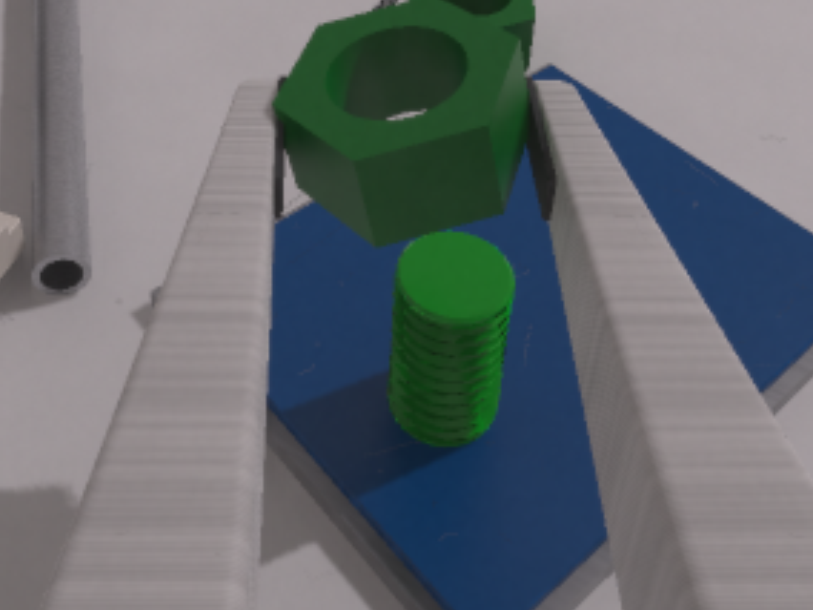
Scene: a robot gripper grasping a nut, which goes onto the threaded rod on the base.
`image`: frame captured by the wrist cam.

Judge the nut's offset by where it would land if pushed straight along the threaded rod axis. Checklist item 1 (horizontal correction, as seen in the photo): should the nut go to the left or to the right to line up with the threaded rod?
Right
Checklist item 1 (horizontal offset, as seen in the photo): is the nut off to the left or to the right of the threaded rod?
Left
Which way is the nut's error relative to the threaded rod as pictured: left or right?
Left
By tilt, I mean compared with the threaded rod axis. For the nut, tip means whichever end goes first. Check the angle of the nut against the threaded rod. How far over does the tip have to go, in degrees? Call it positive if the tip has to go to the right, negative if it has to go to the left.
-12°
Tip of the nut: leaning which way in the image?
Right
